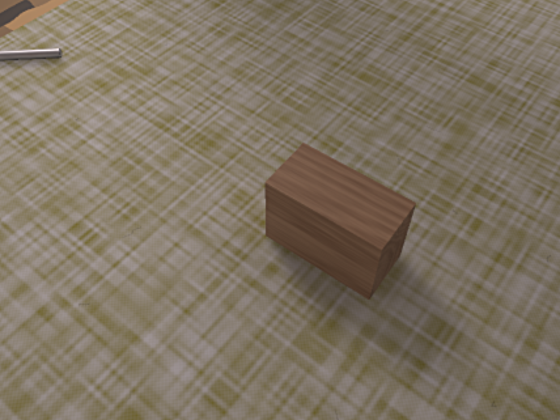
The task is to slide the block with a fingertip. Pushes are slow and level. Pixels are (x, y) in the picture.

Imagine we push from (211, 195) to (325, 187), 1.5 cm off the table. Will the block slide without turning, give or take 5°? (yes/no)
no
